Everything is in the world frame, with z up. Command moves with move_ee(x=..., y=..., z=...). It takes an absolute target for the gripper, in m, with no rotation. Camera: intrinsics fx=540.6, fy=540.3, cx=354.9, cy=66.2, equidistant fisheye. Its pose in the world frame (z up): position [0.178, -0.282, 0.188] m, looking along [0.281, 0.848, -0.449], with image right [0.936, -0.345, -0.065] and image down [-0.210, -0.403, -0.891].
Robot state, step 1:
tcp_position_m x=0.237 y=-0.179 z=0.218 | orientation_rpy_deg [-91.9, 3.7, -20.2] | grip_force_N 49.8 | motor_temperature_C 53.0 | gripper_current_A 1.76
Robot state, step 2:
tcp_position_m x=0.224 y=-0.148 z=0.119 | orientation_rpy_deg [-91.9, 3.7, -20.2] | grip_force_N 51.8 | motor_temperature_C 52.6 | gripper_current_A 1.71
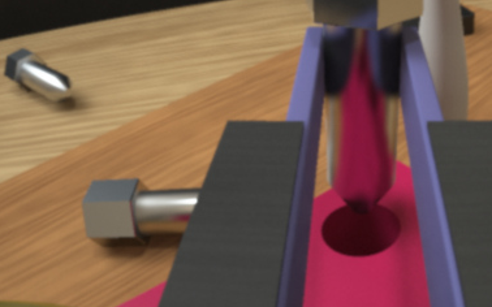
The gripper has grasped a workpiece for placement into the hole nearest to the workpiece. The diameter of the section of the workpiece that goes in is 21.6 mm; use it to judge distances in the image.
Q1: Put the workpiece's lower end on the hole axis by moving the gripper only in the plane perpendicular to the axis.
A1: move_ee(x=0.222, y=-0.153, z=0.119)
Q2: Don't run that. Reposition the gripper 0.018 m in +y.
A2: move_ee(x=0.224, y=-0.130, z=0.119)
